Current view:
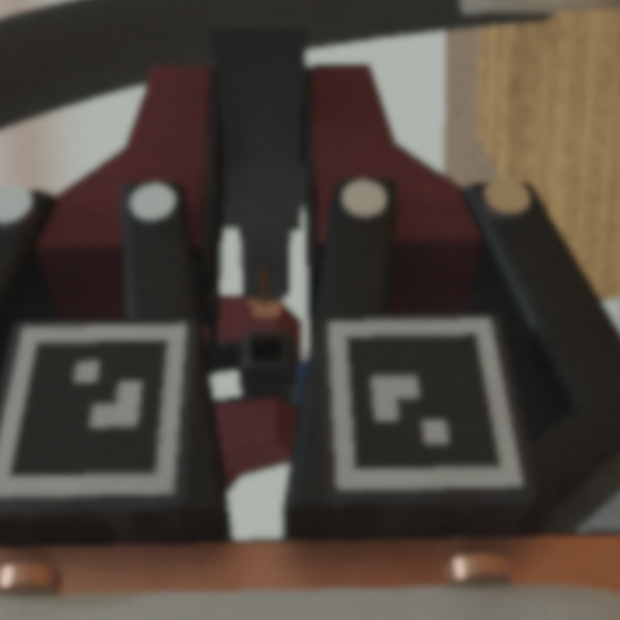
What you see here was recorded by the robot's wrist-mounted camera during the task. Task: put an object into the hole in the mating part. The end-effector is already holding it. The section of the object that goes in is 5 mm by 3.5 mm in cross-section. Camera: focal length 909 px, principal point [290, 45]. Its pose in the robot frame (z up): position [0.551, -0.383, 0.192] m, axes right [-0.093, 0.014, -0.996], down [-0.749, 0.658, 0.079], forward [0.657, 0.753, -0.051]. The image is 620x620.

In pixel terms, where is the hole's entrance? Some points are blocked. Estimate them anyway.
[266, 348]
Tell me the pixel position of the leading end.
[266, 307]
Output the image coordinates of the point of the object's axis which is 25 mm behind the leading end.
[265, 230]
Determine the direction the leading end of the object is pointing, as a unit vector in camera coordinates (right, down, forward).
[-0.01, 0.68, 0.73]
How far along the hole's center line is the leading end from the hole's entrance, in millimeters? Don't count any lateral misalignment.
10.6 mm
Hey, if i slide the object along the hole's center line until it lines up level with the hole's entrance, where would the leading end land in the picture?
[267, 328]
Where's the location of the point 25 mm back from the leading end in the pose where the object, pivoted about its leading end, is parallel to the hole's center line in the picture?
[263, 247]
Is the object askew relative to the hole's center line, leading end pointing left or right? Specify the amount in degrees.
0.8° left
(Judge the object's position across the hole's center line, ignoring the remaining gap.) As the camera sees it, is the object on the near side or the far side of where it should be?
the far side
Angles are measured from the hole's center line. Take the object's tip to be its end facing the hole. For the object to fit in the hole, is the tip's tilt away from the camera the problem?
No
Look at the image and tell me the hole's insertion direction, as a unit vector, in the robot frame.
[0.09, 1.00, 0.01]
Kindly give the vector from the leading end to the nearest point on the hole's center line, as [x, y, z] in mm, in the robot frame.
[-3.5, 0.3, 0.4]
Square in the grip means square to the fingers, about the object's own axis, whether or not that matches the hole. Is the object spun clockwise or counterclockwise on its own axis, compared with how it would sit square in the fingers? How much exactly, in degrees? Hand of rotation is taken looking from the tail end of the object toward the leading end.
Can't tell exactly from this view: somewhere between 6.0° clockwise and 23.0° counterclockwise. I'd look again from closer, or from another side.
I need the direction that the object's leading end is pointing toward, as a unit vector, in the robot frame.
[-0.02, 1.00, 0.03]
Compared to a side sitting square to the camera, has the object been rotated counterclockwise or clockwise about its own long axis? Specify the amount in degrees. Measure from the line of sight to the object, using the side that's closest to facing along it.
Hard to tell from this view: probably between 7.0° clockwise and 23.0° counterclockwise. I'd look again from closer, or from another side.
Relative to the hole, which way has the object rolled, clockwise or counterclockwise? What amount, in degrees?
Hard to tell from this view: probably between 28.0° clockwise and 2.0° counterclockwise. I'd look again from closer, or from another side.
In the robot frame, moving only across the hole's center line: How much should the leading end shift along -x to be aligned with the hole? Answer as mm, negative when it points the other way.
+3.5
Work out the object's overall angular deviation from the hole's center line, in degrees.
6.5
